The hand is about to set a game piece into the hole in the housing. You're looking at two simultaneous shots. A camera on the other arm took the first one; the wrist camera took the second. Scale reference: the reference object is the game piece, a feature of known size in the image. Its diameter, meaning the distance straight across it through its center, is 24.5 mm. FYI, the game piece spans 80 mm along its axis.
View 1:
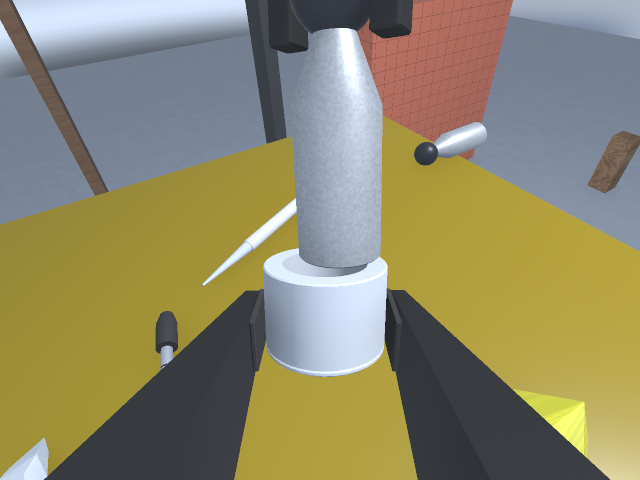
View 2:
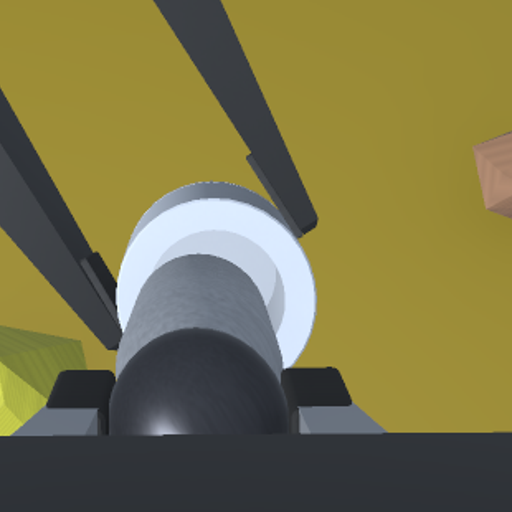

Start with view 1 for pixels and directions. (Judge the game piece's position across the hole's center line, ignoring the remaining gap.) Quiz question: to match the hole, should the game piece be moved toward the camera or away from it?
Toward it

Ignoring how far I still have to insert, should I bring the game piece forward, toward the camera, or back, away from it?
I should bring it forward.
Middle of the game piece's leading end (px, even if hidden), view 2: (200, 321)
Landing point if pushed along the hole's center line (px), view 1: (339, 260)
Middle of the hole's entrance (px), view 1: (325, 262)
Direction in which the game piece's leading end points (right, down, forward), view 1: [0.04, 0.95, 0.31]
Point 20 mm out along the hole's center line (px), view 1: (324, 195)

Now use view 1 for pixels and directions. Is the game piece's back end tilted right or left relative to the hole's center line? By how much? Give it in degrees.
2° left
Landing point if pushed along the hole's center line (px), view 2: (200, 318)

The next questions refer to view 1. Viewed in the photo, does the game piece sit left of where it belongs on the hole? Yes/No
No

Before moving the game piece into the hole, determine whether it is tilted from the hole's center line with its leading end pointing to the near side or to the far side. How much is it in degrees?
4° to the far side
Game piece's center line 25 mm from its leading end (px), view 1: (337, 169)
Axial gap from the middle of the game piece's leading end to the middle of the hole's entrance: 2.4 mm
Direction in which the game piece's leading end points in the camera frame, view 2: [0.09, 0.10, 0.99]
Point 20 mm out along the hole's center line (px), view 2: (218, 326)
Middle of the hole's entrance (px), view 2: (215, 298)
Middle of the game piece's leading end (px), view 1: (339, 253)
